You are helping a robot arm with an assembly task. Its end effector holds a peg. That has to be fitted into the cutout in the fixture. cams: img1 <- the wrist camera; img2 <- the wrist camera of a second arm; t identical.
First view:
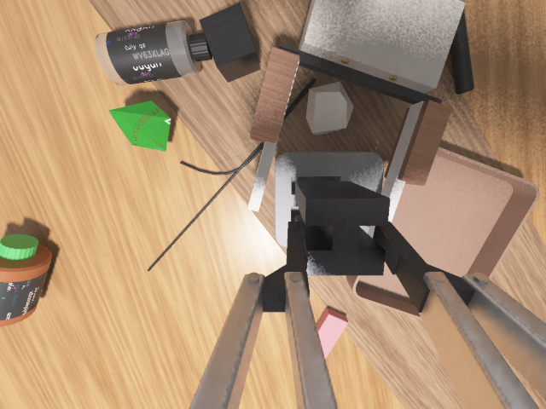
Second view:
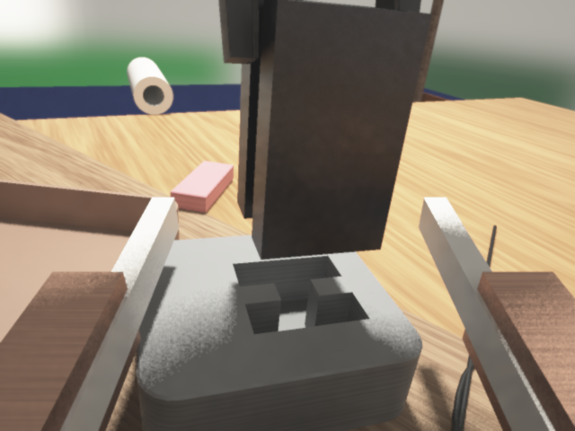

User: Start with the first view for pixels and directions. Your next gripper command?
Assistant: It's lined up and straight, so push it straight in.
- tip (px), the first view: (321, 207)
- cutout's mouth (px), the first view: (315, 200)
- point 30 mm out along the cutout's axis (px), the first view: (321, 209)
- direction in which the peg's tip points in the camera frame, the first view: [0.02, -0.21, 0.98]
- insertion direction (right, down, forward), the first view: [0.02, -0.21, 0.98]
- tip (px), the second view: (303, 224)
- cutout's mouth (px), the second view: (296, 289)
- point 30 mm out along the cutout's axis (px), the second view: (305, 215)
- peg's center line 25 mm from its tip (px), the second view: (312, 151)
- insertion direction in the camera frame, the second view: [-0.09, 0.88, 0.46]
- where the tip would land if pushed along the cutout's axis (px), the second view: (296, 290)
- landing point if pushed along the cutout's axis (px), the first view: (315, 199)
